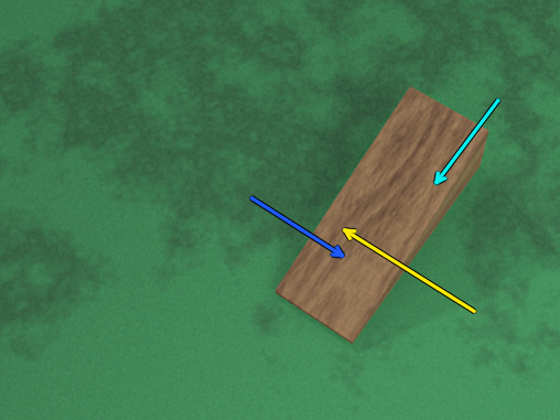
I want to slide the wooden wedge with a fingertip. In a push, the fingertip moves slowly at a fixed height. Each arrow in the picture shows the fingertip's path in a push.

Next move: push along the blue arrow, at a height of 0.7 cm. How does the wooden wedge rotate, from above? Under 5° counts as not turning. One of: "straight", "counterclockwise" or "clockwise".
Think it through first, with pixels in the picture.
The push goes from [251, 198] to [342, 255].
In the picture, it goes mostly right.
The center of mass is at [400, 192]. Projected to the push's height, it's at [399, 196].
The push's line passes below the center of mass.
Pushing right, below the center of mass, turns it counterclockwise.
Answer: counterclockwise
